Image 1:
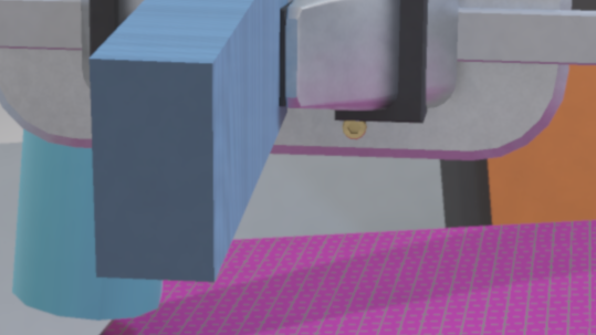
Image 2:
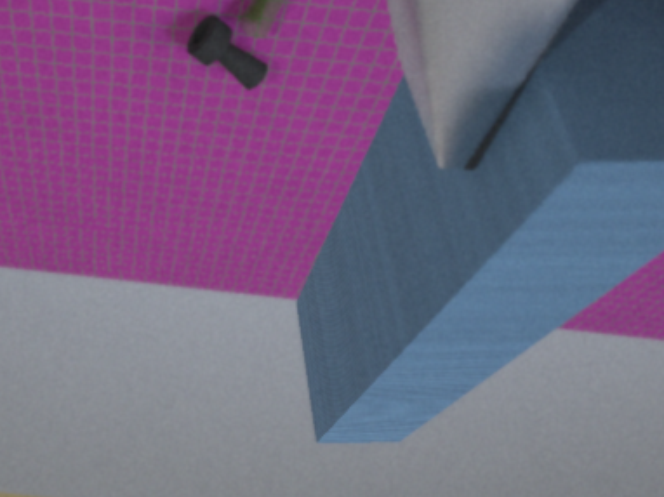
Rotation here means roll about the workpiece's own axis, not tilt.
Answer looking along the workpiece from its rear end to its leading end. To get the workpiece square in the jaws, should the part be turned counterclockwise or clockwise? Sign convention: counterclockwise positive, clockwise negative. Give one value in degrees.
-1
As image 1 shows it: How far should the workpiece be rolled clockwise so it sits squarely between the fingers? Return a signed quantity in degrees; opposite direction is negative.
-1
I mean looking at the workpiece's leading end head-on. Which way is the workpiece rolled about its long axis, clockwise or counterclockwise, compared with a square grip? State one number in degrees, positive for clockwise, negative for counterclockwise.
1
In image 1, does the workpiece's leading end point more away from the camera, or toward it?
toward
